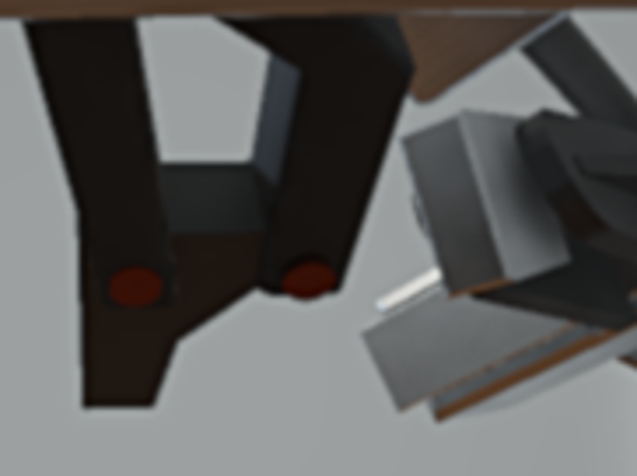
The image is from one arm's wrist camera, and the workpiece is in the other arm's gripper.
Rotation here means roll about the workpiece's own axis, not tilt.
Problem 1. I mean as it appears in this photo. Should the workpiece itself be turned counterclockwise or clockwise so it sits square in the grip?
Counterclockwise
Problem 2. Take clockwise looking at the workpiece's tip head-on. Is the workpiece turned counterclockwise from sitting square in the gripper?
No
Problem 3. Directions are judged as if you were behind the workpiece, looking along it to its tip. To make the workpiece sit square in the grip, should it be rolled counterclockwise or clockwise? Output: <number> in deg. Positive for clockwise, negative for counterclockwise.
13
